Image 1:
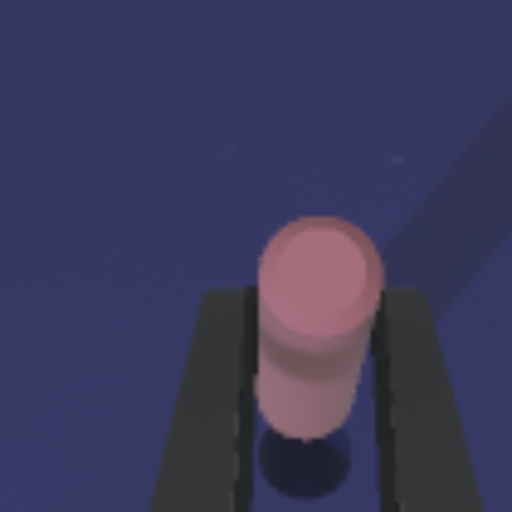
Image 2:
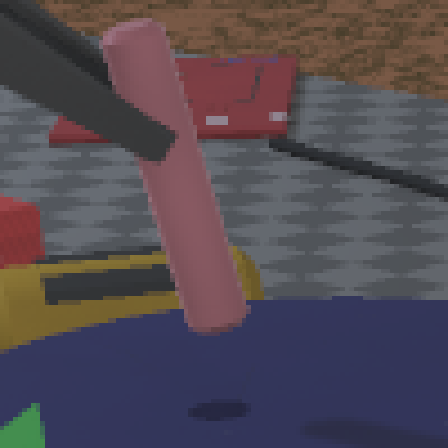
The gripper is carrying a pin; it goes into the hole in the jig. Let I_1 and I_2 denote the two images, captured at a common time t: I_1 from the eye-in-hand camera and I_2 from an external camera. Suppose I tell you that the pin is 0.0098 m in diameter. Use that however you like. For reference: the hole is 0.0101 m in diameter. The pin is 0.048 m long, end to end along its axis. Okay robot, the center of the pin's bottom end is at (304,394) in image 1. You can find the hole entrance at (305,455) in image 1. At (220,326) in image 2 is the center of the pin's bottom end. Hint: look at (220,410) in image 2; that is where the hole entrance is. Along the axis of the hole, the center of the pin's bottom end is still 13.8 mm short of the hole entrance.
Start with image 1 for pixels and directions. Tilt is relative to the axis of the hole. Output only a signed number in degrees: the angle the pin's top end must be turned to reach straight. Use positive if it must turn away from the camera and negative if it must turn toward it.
11

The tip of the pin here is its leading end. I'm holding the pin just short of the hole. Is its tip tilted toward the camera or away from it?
Away from the camera.

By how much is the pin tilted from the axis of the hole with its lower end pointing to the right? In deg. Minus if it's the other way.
-2

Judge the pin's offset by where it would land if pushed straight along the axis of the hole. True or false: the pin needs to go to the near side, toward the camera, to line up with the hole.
True

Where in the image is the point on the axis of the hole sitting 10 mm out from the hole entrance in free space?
(305,420)

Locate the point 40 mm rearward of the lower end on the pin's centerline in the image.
(318,296)

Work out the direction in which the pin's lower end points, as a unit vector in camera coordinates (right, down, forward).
[-0.03, 0.22, 0.98]

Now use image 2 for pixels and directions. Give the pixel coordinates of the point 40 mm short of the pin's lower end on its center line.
(145,77)

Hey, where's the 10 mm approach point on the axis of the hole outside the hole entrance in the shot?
(214,349)

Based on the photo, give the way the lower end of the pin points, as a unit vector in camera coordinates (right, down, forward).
[0.19, 0.88, 0.43]

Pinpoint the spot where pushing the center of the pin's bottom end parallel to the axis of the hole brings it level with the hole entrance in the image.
(228,410)

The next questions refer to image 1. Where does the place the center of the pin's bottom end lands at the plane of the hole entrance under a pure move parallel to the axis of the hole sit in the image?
(305,443)
